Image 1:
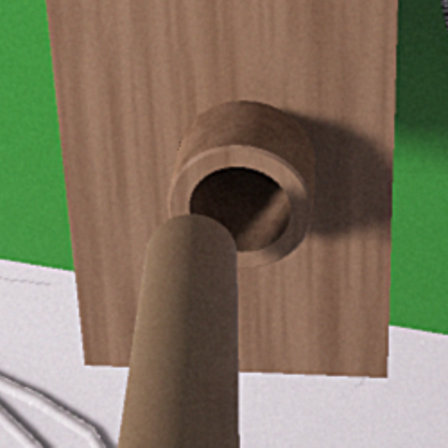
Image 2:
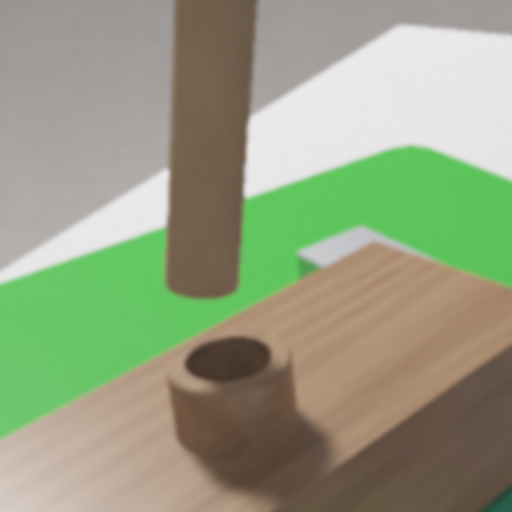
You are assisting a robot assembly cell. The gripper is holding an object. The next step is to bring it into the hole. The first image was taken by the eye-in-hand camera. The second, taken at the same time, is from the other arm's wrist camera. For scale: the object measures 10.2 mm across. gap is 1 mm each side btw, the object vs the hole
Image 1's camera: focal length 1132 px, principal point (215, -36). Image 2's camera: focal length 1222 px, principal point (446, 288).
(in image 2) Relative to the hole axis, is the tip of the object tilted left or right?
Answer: left
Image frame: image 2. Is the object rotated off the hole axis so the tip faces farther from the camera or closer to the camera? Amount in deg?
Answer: closer, 1°
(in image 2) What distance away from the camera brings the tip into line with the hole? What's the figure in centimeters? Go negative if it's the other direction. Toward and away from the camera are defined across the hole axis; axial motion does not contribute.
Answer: -0.41
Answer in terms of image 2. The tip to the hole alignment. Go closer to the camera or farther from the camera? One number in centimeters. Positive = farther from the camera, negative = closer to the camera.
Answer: -0.41
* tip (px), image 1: (191, 256)
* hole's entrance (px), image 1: (239, 210)
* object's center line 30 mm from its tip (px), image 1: (180, 430)
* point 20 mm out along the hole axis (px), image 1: (224, 324)
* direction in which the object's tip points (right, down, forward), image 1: [0.01, -0.25, 0.97]
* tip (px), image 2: (201, 283)
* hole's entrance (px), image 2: (228, 358)
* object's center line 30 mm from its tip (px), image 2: (212, 70)
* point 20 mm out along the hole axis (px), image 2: (210, 227)
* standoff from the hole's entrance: 1.00 cm
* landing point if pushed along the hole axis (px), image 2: (210, 346)
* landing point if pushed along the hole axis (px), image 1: (201, 203)
